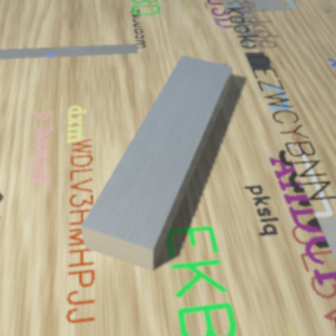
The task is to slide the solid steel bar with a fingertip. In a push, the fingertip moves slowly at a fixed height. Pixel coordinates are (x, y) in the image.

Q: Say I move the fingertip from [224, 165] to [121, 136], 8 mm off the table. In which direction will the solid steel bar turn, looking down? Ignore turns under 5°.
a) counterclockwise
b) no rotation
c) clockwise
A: c
